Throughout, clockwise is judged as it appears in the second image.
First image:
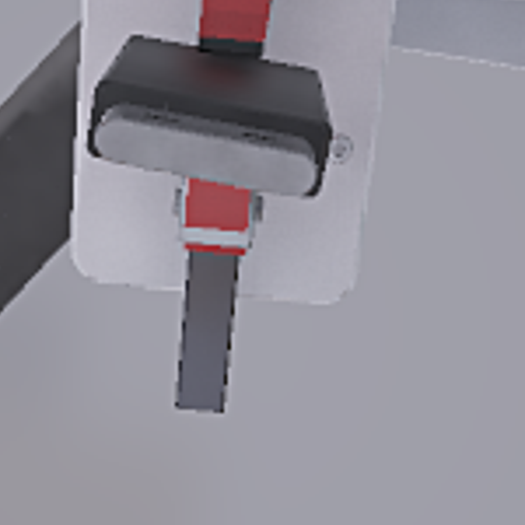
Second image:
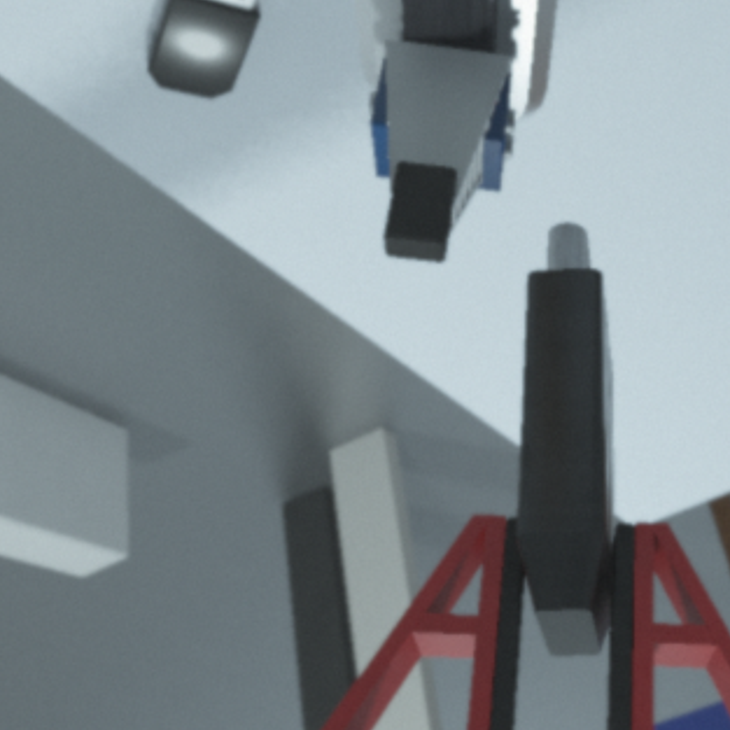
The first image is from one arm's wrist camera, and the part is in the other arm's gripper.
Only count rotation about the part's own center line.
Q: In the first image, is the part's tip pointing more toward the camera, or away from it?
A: toward

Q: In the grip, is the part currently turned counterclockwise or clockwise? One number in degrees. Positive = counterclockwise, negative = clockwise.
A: 6
